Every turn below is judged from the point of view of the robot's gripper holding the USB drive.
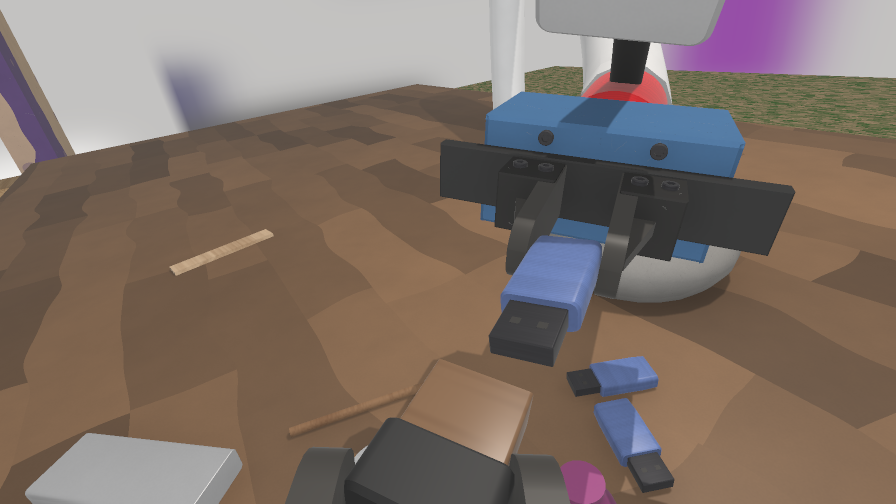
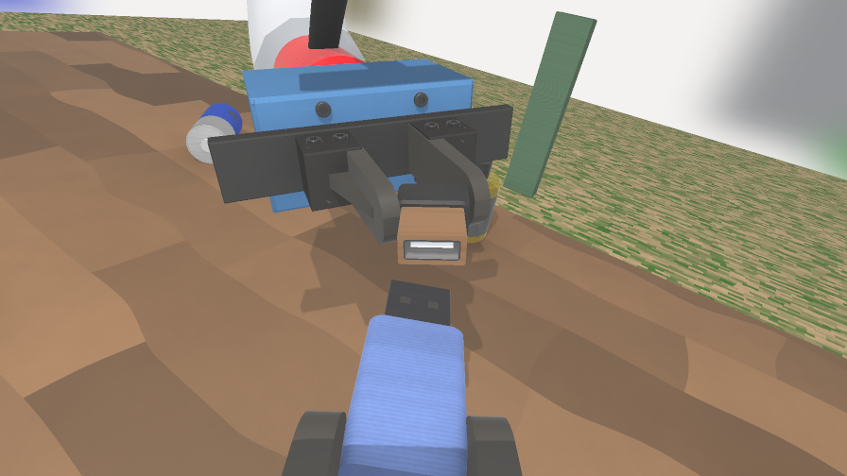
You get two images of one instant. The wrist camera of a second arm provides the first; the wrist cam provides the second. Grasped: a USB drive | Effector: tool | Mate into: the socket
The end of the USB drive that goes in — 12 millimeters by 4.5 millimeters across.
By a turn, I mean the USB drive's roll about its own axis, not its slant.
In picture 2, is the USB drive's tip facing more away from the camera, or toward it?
Away

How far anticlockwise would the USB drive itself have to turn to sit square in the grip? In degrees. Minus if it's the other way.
8

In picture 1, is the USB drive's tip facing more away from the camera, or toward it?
Toward

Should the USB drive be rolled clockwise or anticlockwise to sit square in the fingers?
Anticlockwise
